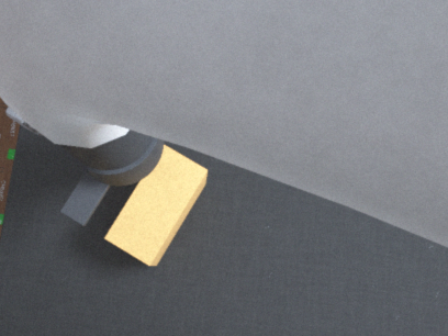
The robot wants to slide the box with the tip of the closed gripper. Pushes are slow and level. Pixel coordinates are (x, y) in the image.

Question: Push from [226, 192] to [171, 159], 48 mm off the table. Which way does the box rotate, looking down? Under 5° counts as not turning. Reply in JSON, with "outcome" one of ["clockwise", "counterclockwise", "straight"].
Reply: {"outcome": "counterclockwise"}

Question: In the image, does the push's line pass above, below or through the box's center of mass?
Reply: Above it

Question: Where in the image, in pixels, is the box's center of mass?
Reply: [159, 208]

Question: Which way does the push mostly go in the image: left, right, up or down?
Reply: left
